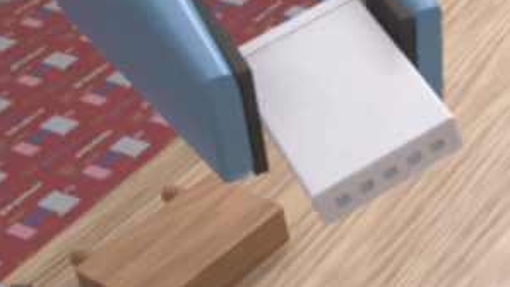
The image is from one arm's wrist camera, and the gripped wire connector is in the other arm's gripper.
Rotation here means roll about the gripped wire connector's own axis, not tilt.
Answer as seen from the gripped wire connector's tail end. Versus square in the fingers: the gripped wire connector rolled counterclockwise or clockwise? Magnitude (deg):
Clockwise, 13.9°

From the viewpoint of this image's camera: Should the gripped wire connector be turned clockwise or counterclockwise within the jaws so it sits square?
Clockwise
